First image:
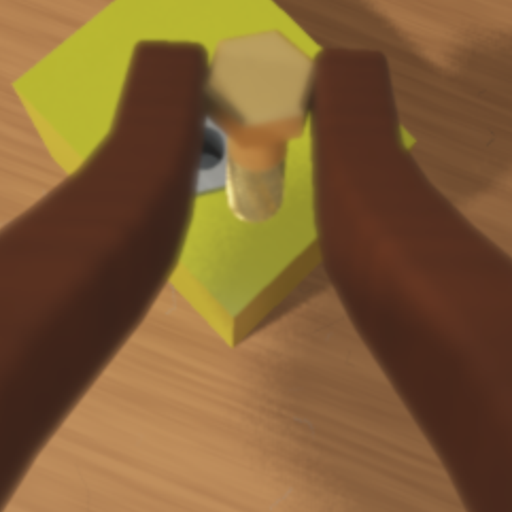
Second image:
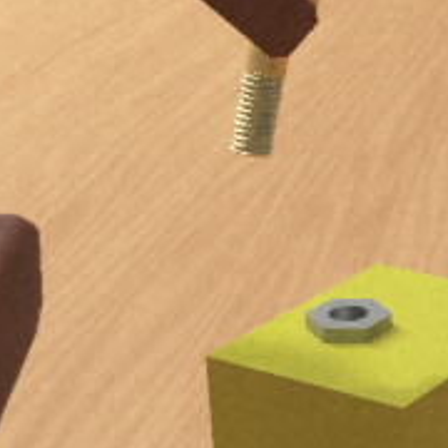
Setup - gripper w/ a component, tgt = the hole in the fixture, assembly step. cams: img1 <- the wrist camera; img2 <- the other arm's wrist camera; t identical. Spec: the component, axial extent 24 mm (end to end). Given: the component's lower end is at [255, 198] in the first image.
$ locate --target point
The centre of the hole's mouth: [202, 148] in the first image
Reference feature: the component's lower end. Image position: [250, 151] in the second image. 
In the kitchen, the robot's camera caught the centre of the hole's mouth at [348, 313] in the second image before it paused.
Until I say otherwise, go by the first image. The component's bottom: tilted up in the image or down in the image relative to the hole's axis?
Down

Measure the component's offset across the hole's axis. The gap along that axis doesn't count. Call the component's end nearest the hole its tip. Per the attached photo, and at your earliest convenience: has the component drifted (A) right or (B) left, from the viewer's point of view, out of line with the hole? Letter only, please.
A

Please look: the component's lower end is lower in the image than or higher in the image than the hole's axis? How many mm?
Lower, 14 mm

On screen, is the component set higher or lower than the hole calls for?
lower

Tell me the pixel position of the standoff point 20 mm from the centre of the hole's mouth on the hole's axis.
[198, 100]

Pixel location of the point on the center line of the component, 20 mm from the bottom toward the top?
[259, 97]

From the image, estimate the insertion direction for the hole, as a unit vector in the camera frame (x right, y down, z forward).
[-0.09, 0.33, 0.94]

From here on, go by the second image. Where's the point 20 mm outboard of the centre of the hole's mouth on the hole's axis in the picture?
[343, 187]

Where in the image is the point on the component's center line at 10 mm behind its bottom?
[263, 82]

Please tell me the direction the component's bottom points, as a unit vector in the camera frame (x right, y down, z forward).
[-0.21, 0.93, 0.31]

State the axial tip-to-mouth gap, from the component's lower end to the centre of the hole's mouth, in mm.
29 mm

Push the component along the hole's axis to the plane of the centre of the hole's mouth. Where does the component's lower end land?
[263, 339]

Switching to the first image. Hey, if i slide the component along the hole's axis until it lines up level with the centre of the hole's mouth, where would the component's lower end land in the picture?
[250, 250]

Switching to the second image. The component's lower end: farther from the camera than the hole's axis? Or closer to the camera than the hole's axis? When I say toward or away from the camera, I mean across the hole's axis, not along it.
Closer
